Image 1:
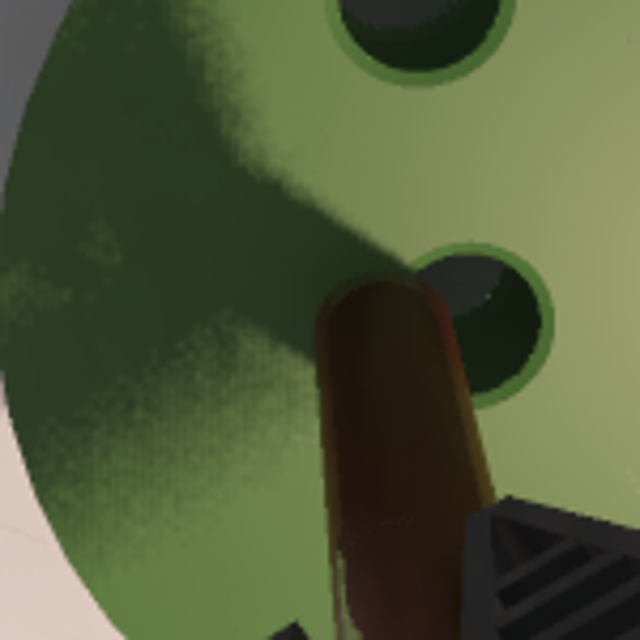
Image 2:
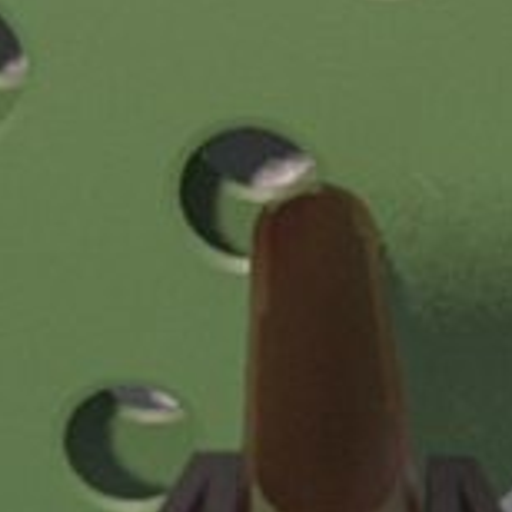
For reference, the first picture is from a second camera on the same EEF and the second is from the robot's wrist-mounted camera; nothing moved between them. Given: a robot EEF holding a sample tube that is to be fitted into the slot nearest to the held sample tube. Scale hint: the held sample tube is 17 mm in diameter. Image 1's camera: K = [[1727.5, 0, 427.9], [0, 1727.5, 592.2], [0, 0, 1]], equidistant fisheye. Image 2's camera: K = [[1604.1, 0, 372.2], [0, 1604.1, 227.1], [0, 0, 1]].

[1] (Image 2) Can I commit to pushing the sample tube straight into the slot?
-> Not yet. Tilt the sample tube's back end 2° to the left, pivoting on its tip. Move the sample tube 9.3 mm to the left and 4.7 mm toward the viewer. Then slide it straight in.
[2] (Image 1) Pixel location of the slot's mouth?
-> (466, 328)
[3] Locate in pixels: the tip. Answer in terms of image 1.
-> (382, 331)
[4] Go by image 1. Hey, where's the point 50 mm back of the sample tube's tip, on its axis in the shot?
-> (414, 531)
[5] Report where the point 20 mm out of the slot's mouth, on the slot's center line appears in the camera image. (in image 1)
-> (489, 390)
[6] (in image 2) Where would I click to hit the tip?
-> (314, 238)
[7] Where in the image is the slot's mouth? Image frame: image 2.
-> (249, 196)
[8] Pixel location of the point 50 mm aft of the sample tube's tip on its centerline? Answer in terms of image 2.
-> (324, 410)
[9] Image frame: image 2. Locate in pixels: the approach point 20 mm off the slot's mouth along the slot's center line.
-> (239, 254)
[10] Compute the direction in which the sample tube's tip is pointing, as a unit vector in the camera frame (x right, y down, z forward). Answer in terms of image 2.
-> [-0.05, -0.36, 0.93]
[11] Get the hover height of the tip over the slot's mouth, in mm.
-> 0.5 mm
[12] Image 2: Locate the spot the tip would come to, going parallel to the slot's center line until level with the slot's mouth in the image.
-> (314, 236)
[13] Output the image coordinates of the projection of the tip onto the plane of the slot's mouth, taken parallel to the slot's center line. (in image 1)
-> (381, 330)
